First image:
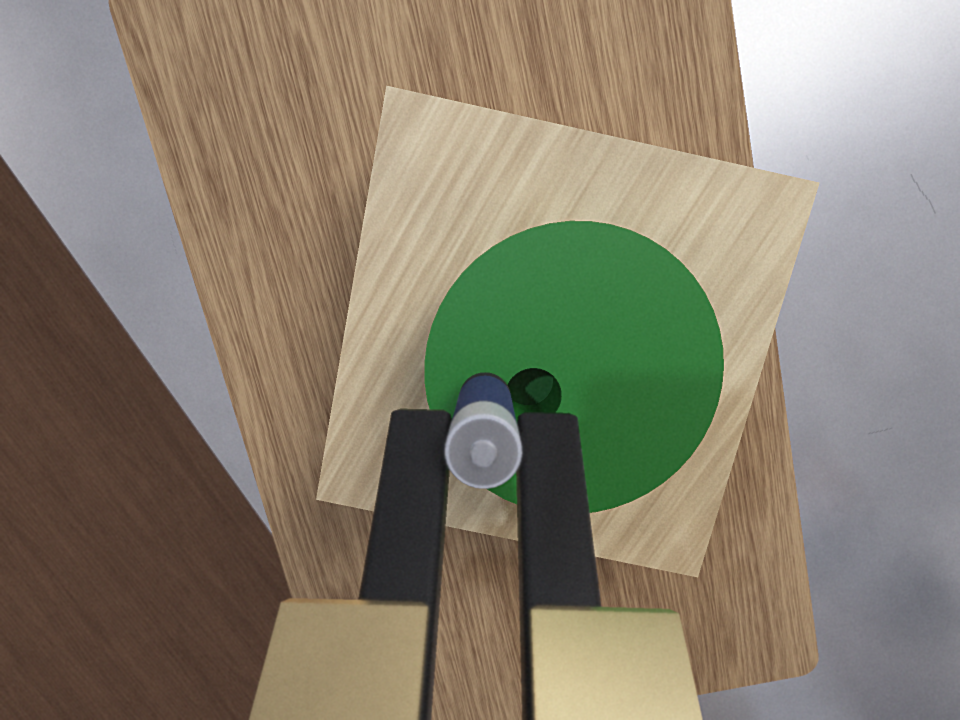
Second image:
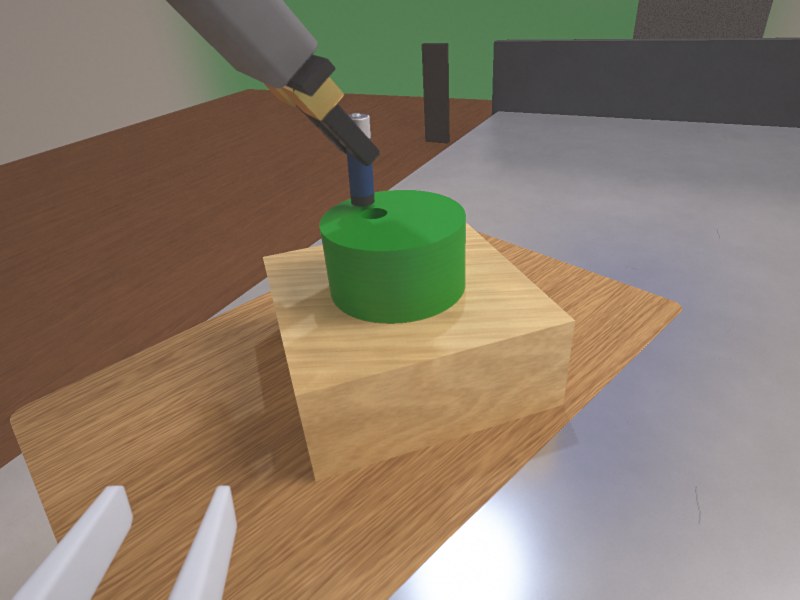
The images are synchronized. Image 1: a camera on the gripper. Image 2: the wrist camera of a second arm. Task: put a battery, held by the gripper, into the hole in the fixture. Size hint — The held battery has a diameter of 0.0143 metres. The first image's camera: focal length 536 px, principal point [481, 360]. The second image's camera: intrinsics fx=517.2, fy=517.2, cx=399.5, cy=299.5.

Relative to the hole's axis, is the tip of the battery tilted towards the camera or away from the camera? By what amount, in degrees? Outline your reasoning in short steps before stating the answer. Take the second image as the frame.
If it were straight, the battery would be seen about 68° from end-on
It's seen about 69° from end-on
Its back end leans 69 - 68 = 1° away from the camera, so its tip points towards the camera
So: 1° towards
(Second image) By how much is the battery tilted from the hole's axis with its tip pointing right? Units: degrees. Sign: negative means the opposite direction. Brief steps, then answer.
Tip at [363, 202]
50 mm back along its center line: [356, 116]
If it were straight, that would be at [353, 116]
The difference has a component of 2.9 px right
At about 1.82 px/mm, that's 2.9 / 1.82 = 1.6 mm
Its back end leans asin(1.6 / 50) = 2° that way, so its tip points left
So: -2
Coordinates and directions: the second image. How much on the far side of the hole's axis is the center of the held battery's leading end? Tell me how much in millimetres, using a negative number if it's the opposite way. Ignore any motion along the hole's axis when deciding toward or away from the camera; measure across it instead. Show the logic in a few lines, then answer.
The second image: tip at [363, 202], hole at [373, 213]
The first image: tip at [484, 397], hole at [533, 395]
Let g be the gap along the axis, d the offset away from the second image's camera, and s the offset to the right in the second image
s ≈ -5.7 mm
In the second image it looks 7.1 mm out along the axis: 0.92 g + 0.39 d = 7.1
In the first image it looks -4.0 mm out along the axis: 0.25 g - 0.68 d - 0.69 s = -4.0
Solving: g = 2.4 mm, d = 12.5 mm
So: 12.5
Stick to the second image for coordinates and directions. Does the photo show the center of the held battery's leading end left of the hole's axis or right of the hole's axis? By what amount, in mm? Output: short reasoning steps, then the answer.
Tip at [363, 202], hole at [373, 213]
Gap along the axis ≈ 2.5 mm
Pushed straight in, it lands at [363, 206]
Its miss has a component of 9.5 px left
Scale that way ≈ 1.68 px/mm
Offset = 9.5 / 1.68 = 5.7 mm
So: 5.7 mm left
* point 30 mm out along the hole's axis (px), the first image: [544, 427]
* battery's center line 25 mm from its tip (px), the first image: [484, 419]
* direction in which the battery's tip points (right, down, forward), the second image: [0.04, 0.85, 0.53]
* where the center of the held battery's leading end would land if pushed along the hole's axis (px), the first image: [484, 395]
